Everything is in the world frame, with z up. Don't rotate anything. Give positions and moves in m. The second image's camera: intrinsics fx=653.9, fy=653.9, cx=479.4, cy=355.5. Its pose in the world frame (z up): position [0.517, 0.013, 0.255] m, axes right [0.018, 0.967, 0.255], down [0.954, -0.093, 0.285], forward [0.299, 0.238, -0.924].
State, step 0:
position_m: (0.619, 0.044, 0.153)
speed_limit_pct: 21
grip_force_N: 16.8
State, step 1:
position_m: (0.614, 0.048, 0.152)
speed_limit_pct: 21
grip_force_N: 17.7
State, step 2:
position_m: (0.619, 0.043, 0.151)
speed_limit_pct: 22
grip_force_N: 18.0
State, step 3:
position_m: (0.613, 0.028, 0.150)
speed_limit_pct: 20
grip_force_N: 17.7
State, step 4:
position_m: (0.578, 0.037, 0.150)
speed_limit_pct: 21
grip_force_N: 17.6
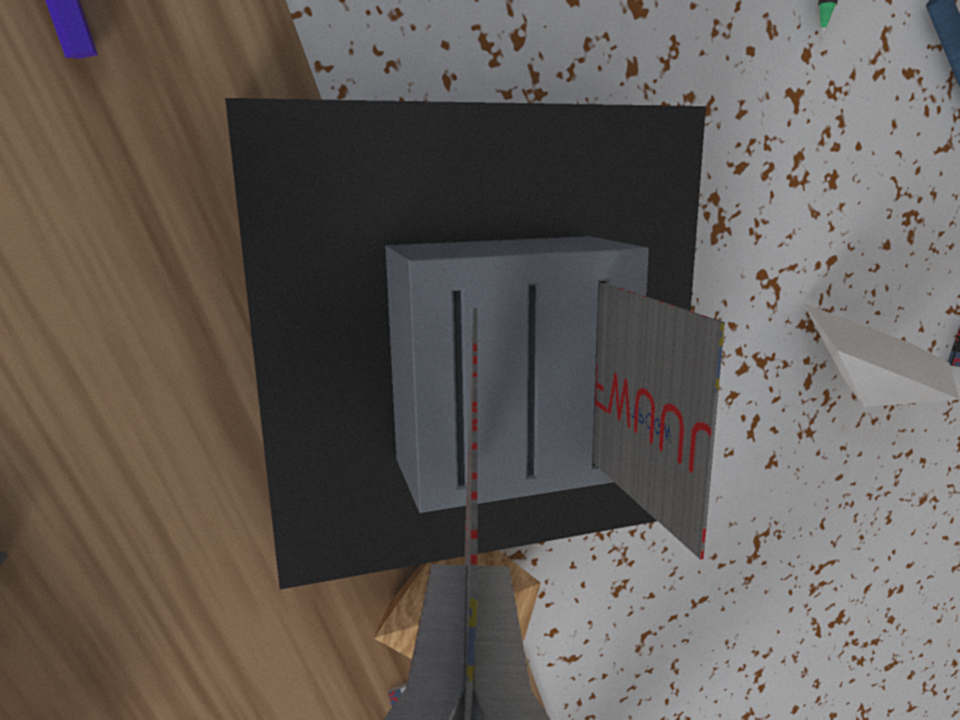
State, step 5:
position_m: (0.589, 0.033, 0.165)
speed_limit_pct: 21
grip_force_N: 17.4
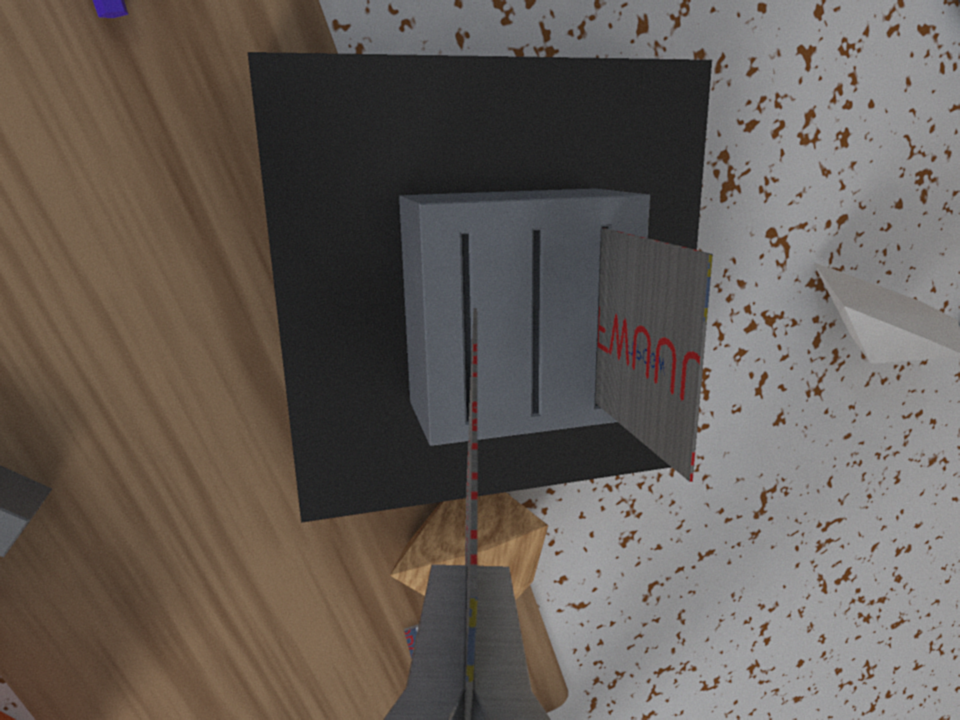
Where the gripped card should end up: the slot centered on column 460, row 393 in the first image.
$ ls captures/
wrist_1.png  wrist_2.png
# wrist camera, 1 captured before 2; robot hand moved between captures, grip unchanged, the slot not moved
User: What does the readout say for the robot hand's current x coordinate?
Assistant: 0.589
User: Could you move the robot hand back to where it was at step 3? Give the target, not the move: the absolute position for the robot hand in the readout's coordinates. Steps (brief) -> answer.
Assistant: Now at (0.589, 0.033, 0.165)
Move by (0.024, -0.005, -0.015)
x: 0.589 + 0.024 = 0.613
y: 0.033 - 0.005 = 0.028
z: 0.165 - 0.015 = 0.150
Answer: (0.613, 0.028, 0.150)
